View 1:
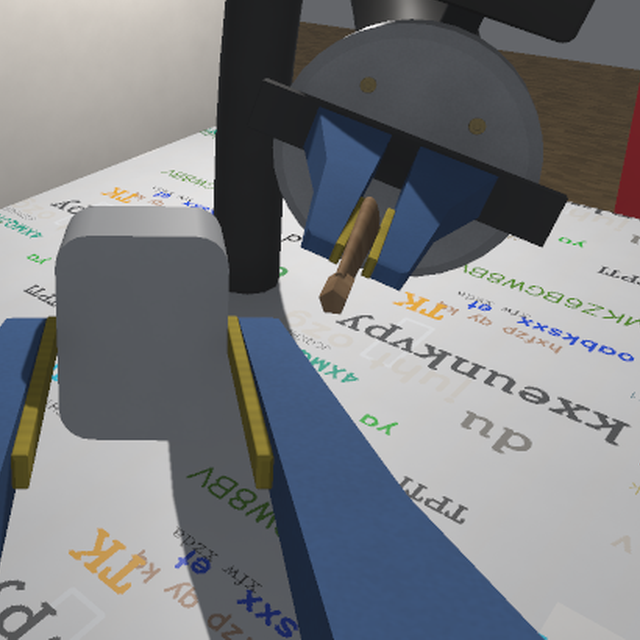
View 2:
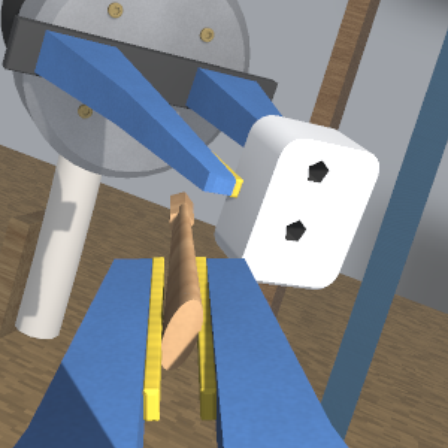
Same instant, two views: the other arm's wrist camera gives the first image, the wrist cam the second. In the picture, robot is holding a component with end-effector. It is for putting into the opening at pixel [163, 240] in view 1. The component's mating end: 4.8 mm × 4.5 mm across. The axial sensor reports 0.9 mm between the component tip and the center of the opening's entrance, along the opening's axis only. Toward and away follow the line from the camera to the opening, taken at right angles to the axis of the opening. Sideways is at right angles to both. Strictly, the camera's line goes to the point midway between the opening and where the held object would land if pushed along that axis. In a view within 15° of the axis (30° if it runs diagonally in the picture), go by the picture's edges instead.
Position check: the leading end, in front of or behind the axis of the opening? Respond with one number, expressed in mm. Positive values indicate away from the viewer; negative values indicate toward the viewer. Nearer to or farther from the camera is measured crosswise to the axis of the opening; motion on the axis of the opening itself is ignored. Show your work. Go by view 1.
View 1: leading end at (332, 302), opening at (163, 240)
View 2: leading end at (180, 202), opening at (317, 172)
Let g be the gap along the axis, d the offset away from view 1's camera, and s the offset to the right in view 1
s ≈ 24.7 mm
In view 1 it looks -10.8 mm out along the axis: 0.33 g - 0.91 d + 0.25 s = -10.8
In view 2 it looks -17.2 mm out along the axis: 0.62 g + 0.08 d - 0.78 s = -17.2
Solving: g = 0.9 mm, d = 19.0 mm
=> 19.0
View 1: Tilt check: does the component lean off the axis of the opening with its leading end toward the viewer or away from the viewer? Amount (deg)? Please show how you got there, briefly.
Leading end at (332, 302)
50 mm back along its center line: (368, 222)
If it were straight, that would be at (289, 214)
The difference has a component of 22.8 px away from the viewer
At about 4.15 px/mm, that's 22.8 / 4.15 = 5.5 mm
Its rear end leans asin(5.5 / 50) = 6° that way, so its leading end points toward the viewer
=> 6 deg toward
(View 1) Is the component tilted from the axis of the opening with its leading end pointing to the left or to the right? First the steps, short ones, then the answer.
Leading end at (332, 302)
50 mm back along its center line: (368, 222)
If it were straight, that would be at (289, 214)
The difference has a component of 73.7 px to the right
At about 4.46 px/mm, that's 73.7 / 4.46 = 16.5 mm
Its rear end leans asin(16.5 / 50) = 19° that way, so its leading end points to the left
=> Left
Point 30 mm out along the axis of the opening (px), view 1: (163, 191)
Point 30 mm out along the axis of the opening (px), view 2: (399, 237)
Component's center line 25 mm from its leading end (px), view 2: (180, 255)
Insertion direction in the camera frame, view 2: [-0.36, -0.35, 0.87]
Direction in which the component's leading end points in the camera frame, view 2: [-0.02, -0.28, 0.96]
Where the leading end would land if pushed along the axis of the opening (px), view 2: (179, 200)
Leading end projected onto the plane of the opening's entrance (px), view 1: (333, 305)
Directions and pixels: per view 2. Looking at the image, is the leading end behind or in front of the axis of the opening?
In front
